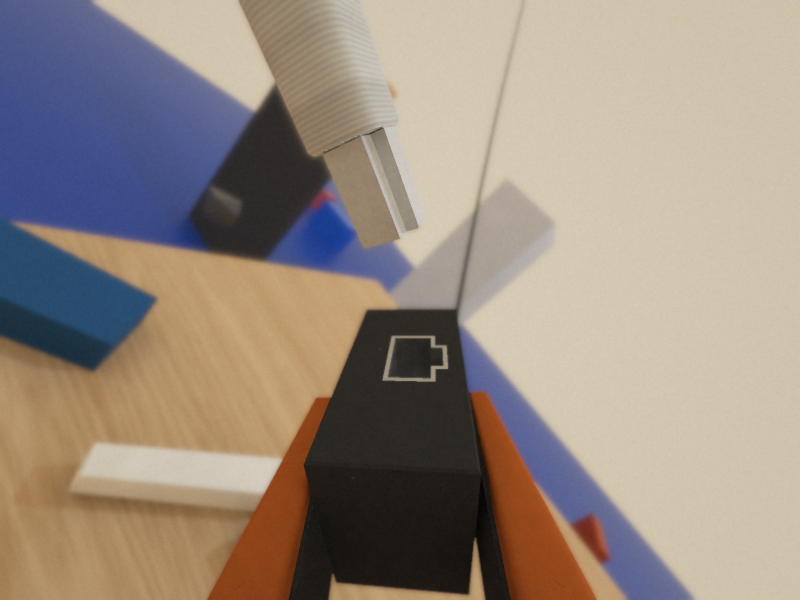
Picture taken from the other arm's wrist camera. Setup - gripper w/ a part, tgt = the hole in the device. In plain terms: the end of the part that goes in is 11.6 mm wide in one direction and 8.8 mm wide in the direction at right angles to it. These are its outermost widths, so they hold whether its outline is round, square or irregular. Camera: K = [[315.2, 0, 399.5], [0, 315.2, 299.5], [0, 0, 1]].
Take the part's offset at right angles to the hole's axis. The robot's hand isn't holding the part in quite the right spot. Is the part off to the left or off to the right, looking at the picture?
It's off to the left.
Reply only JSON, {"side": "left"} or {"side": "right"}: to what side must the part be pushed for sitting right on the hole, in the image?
{"side": "right"}
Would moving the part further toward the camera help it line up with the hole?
Yes
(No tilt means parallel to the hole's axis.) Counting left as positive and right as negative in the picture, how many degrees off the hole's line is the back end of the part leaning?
18°
